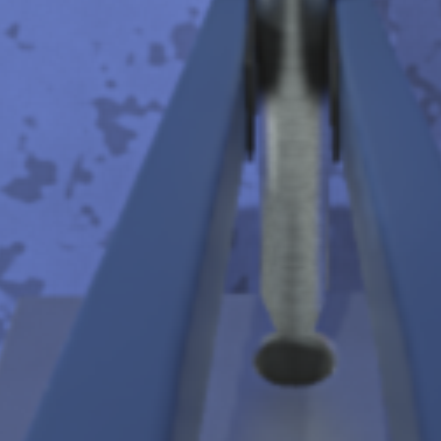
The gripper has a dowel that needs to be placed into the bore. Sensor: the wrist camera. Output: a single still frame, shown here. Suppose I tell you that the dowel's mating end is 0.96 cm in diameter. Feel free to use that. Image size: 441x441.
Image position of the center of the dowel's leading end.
(294, 322)
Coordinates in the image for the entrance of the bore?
(295, 357)
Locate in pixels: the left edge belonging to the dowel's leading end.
(273, 323)
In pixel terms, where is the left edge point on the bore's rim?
(255, 357)
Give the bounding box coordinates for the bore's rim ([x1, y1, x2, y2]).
[255, 331, 334, 384]
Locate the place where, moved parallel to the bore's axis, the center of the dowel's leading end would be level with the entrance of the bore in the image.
(294, 360)
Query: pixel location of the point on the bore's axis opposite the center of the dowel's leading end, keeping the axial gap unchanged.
(294, 319)
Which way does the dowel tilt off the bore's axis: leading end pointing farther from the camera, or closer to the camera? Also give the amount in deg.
0.0°
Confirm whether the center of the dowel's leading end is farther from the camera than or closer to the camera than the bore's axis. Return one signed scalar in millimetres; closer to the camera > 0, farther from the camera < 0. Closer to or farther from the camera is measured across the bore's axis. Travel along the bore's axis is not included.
1
